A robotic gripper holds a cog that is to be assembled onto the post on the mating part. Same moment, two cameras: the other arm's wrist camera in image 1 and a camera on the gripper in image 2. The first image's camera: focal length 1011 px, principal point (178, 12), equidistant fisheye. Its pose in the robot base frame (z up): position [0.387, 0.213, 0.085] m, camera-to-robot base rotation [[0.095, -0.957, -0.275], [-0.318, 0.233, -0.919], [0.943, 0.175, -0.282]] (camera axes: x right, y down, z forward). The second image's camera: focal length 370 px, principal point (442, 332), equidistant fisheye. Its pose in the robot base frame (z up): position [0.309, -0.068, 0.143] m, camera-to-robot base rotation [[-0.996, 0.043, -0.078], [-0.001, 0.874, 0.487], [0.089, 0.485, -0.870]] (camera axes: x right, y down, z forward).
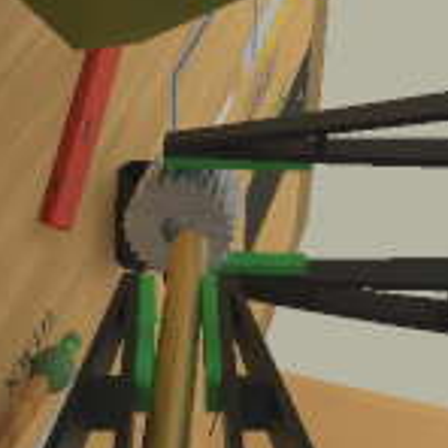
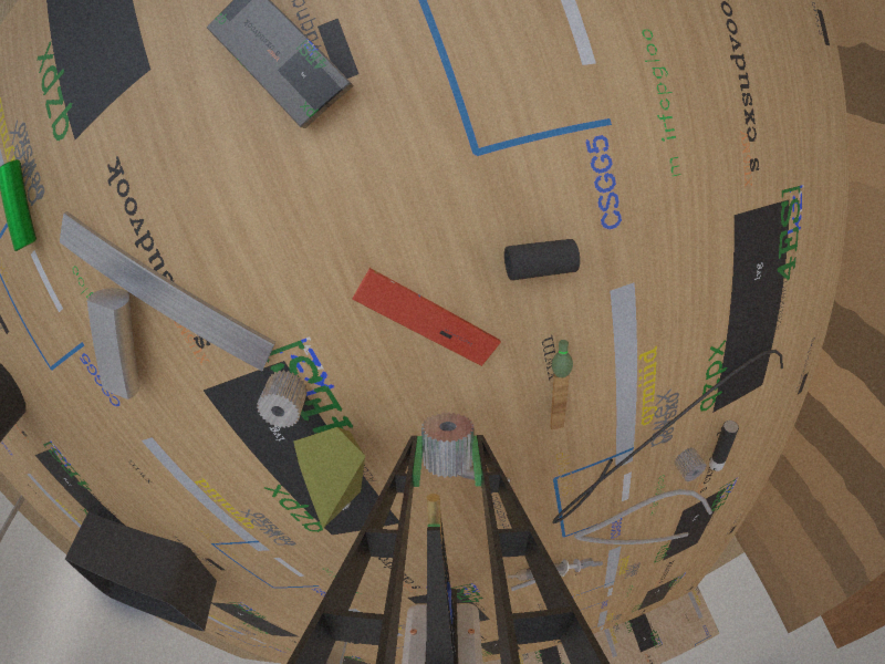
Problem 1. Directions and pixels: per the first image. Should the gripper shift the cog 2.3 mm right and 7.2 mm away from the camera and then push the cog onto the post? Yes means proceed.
No. That move goes the wrong way. Tilt the cog's back end 6 deg left, pivoting on its leading end. Move the cog 2.3 mm right and 7.2 mm toward the camera. Then push it straight on.
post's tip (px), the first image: (189, 245)
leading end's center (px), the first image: (178, 231)
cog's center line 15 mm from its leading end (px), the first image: (191, 196)
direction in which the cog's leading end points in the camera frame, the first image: [-0.17, 0.26, -0.95]
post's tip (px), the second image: (433, 497)
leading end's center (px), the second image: (448, 461)
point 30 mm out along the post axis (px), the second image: (430, 441)
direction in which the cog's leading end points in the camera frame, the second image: [0.01, 0.94, 0.35]
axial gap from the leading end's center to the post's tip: 17.8 mm
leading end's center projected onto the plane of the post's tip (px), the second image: (448, 493)
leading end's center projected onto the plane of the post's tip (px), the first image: (171, 280)
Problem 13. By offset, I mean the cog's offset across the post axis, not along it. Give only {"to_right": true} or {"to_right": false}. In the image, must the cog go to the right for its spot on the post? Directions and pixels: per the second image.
{"to_right": false}
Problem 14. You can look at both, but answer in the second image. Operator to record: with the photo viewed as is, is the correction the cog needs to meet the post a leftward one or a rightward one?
Leftward
